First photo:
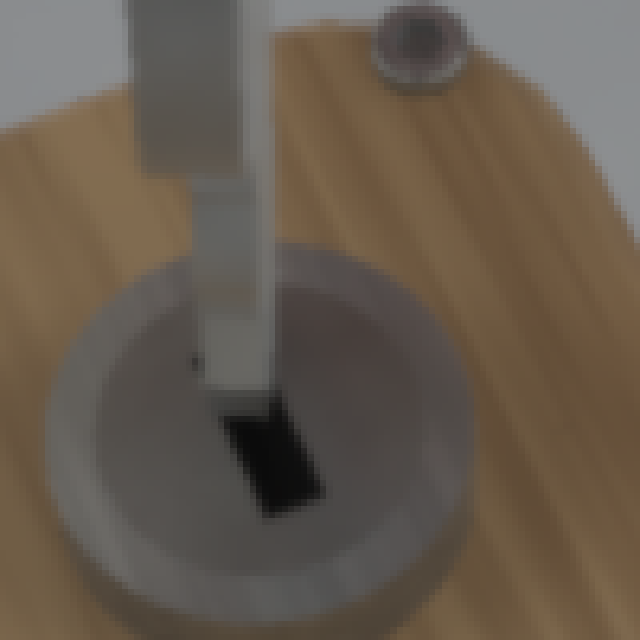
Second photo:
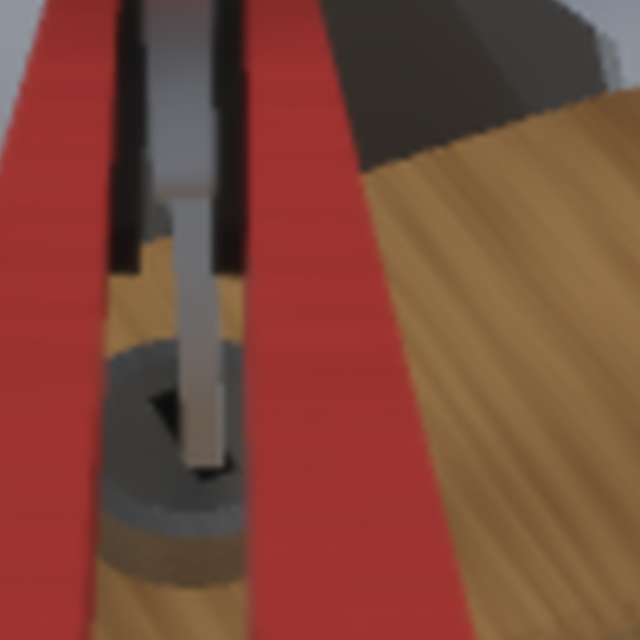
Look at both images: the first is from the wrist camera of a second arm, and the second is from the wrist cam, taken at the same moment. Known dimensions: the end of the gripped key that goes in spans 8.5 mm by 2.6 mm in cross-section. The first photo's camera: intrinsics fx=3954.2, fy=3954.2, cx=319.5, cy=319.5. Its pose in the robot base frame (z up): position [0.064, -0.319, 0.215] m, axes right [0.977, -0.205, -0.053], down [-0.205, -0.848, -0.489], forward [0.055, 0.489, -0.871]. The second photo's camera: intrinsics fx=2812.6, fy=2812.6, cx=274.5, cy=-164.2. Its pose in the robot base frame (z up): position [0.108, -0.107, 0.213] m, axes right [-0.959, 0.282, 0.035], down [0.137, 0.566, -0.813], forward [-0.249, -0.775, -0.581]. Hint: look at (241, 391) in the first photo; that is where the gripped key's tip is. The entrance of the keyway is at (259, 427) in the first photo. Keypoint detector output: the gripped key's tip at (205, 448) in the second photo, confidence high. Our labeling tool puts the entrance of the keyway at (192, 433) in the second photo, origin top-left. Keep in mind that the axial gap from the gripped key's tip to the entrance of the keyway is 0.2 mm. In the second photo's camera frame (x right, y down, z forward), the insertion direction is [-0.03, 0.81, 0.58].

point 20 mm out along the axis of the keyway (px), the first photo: (224, 189)
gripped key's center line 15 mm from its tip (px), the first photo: (233, 209)
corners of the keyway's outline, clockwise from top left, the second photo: (147, 398), (184, 385), (238, 469), (201, 483)
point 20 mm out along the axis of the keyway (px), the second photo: (197, 225)
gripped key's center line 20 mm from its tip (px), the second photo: (196, 244)
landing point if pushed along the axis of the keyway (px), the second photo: (205, 451)
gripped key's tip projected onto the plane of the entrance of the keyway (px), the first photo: (241, 393)

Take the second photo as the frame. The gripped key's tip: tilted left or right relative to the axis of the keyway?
right

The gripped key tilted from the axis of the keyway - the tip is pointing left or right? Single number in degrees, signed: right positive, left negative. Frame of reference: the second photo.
2.8

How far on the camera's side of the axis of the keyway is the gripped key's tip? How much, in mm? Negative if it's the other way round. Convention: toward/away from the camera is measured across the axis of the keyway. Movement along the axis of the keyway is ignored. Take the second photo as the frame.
2

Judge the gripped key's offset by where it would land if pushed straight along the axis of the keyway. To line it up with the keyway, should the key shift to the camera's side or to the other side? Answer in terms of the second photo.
the other side

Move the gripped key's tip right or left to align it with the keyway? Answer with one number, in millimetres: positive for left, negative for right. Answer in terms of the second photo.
1

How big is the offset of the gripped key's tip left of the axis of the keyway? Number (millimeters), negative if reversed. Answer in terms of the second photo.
-1

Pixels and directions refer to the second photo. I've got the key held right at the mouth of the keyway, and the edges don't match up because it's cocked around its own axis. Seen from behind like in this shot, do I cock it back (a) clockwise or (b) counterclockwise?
b

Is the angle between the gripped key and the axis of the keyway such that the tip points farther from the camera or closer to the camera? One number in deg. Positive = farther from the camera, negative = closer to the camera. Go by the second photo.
1.4
